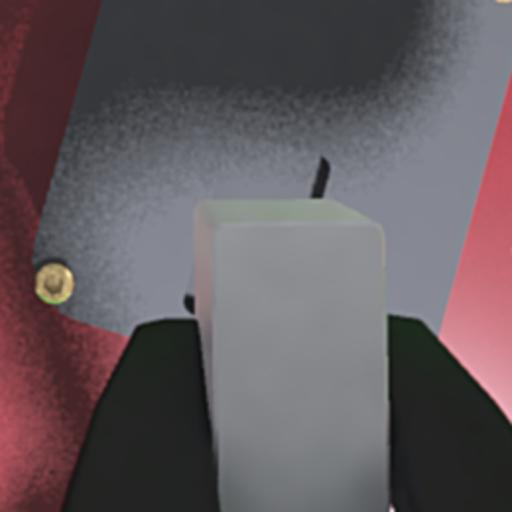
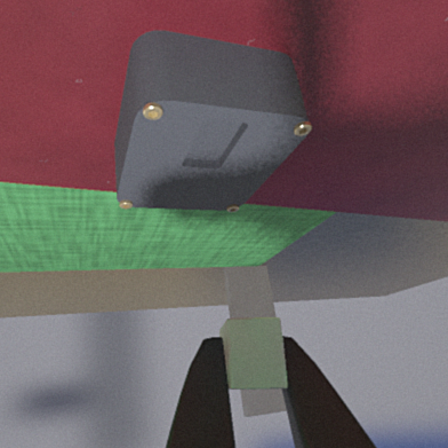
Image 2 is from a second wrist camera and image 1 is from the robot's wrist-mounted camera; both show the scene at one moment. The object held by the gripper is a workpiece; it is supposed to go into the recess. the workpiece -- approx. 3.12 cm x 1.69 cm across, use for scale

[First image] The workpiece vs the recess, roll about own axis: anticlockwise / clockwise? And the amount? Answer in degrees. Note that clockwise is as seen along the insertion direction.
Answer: anticlockwise, 16.4°

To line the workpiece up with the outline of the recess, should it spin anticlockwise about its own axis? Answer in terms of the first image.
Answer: no

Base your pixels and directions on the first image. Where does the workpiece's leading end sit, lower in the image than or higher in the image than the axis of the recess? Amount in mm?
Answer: lower, 0.7 mm

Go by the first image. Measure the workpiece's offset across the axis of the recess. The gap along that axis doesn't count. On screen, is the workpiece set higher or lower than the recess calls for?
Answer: lower

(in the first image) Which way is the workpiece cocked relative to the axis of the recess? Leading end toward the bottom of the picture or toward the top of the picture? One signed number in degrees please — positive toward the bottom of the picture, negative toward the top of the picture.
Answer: 0.6

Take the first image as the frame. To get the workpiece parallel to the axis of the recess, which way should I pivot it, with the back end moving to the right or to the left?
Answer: left

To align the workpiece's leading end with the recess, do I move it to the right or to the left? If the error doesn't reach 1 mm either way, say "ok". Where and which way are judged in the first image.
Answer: right

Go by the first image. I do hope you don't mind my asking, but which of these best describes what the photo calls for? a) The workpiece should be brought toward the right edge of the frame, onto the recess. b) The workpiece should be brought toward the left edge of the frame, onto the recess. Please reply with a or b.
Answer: a
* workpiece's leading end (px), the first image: (269, 338)
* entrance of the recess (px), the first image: (256, 235)
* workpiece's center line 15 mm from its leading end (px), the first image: (291, 371)
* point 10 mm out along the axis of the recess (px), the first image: (259, 244)
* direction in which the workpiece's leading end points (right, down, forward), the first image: [0.00, 0.05, 1.00]
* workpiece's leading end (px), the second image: (246, 323)
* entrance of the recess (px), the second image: (212, 146)
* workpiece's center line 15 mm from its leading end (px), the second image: (249, 369)
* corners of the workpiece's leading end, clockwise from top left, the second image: (226, 318), (281, 316), (262, 328), (218, 329)
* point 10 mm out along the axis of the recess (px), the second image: (215, 167)
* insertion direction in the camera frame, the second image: [-0.11, -0.93, 0.35]
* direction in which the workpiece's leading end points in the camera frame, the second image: [-0.02, -0.94, 0.34]
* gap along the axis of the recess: 73.6 mm
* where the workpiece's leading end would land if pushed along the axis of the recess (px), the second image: (218, 145)
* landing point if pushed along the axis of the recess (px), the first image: (243, 239)
